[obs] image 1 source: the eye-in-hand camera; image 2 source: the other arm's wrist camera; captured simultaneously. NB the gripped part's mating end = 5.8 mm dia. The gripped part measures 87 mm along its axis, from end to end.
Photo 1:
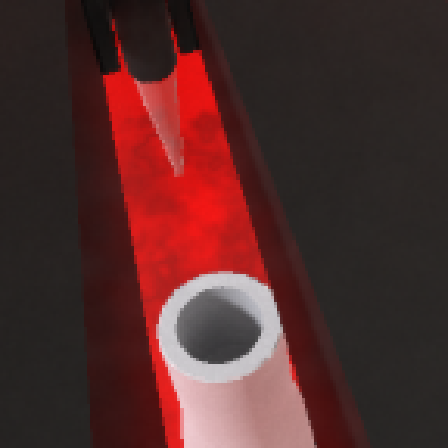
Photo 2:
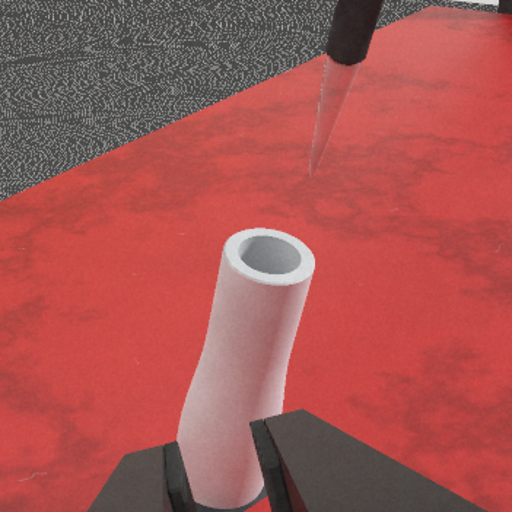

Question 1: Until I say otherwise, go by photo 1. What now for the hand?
Swing the gripped part's rear end 4 deg closer to the camera, pivoting on its tip. Move the gripped part 12 mm closer to the camera. Then guide it straight in.
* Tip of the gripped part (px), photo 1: x=179, y=173
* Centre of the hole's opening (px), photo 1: x=219, y=324
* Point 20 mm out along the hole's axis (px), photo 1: x=204, y=266
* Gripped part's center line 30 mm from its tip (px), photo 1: x=144, y=32
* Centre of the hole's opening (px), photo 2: x=269, y=254
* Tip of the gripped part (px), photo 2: x=311, y=175
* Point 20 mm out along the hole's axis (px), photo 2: x=288, y=173
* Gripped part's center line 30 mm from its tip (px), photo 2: x=355, y=19
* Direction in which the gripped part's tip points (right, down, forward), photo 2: [-0.10, 0.68, 0.73]
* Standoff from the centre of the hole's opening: 27 mm
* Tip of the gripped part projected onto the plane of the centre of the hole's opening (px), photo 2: x=281, y=290
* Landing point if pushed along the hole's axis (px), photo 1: x=202, y=261
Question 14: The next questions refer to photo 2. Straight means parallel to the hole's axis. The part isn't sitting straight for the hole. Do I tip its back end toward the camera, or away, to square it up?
Away
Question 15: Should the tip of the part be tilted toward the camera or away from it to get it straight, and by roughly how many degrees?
Toward the camera, 4°
